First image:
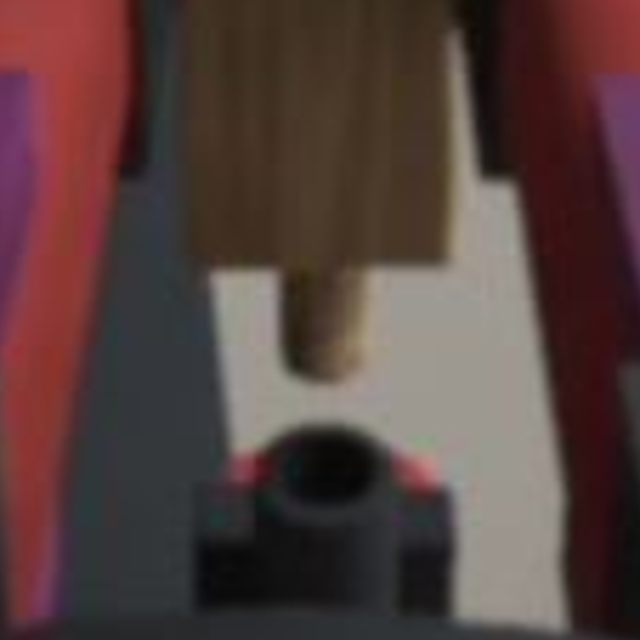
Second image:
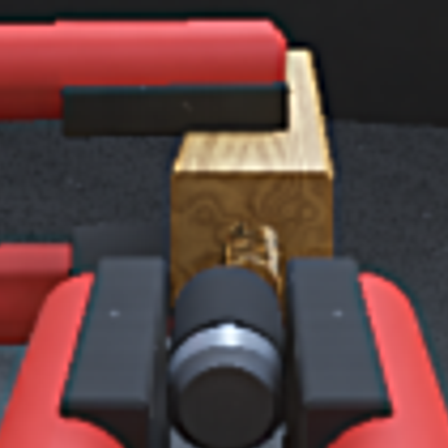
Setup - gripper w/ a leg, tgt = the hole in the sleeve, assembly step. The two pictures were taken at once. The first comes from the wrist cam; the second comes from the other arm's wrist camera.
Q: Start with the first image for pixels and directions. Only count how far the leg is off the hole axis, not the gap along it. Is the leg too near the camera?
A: No
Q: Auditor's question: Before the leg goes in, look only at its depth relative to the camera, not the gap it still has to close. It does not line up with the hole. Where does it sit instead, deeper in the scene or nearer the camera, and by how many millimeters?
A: Deeper in the scene, 2.7 mm
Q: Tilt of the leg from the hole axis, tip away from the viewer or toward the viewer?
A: Toward
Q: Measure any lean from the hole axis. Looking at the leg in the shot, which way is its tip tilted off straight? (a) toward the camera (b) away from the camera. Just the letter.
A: a
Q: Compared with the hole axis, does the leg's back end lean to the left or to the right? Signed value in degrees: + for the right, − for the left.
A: -1
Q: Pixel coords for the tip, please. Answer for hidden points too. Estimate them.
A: [324, 358]
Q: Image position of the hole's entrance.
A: [325, 468]
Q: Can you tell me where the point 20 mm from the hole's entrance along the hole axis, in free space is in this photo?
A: [327, 264]
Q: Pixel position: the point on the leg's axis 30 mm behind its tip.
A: [318, 36]
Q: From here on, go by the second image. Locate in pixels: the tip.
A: [248, 287]
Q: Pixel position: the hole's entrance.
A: [227, 314]
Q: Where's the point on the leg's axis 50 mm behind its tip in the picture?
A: [256, 178]
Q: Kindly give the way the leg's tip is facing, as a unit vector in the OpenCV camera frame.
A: [-0.04, 0.30, -0.95]
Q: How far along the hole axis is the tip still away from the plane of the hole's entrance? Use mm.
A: 8.9 mm
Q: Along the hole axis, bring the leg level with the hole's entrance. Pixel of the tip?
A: [249, 316]
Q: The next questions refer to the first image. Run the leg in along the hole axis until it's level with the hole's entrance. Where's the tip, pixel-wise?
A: [323, 446]
